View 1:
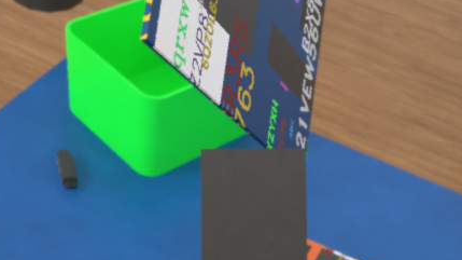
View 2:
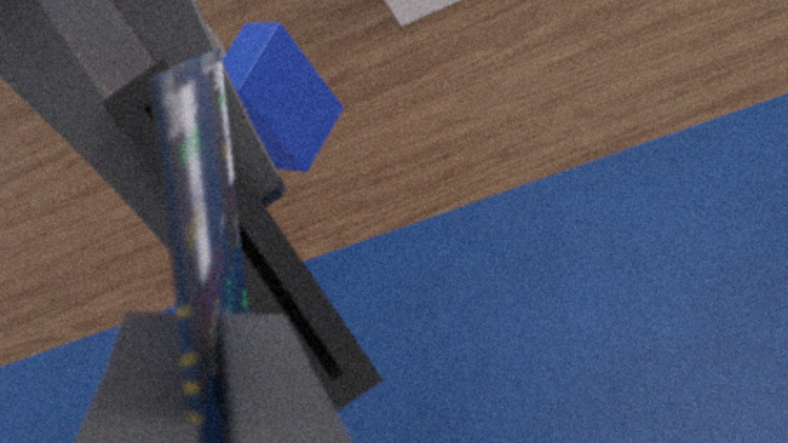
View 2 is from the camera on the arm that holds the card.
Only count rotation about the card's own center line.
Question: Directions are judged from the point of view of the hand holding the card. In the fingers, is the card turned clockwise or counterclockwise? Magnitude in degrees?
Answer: 8° counterclockwise
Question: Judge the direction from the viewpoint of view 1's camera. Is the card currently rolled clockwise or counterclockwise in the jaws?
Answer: Clockwise
